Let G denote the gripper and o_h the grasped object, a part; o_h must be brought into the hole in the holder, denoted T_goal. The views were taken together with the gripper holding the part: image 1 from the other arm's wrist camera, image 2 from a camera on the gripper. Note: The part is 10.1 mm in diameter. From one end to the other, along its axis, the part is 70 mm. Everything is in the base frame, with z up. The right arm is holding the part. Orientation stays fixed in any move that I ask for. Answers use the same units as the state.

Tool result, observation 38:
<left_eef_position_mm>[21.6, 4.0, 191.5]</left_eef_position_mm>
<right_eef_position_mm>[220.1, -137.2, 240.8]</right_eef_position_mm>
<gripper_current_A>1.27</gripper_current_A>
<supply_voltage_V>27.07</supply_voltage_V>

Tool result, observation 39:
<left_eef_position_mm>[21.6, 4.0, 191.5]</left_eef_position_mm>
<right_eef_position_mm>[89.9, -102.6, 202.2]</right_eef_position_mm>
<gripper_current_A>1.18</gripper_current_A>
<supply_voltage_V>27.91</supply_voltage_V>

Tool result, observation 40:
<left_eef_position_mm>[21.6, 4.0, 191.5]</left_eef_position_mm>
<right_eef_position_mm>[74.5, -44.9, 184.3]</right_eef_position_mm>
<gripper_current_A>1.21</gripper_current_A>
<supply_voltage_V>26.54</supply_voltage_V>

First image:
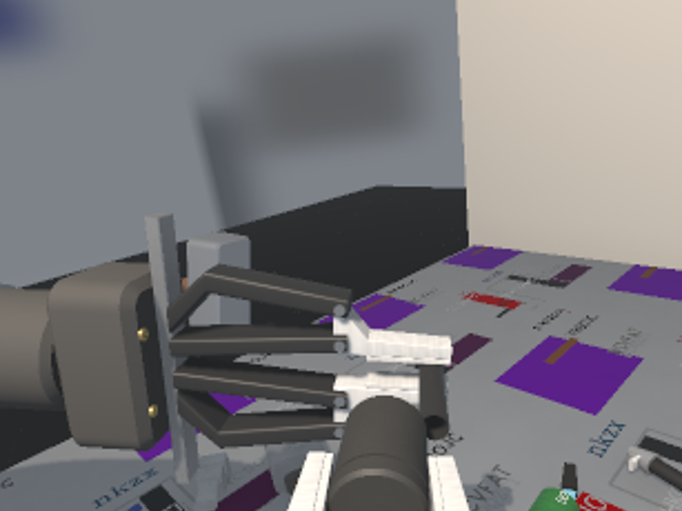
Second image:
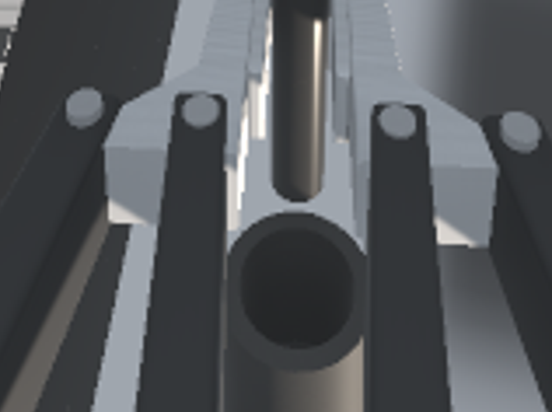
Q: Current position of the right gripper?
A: [74.5, -44.9, 184.3]
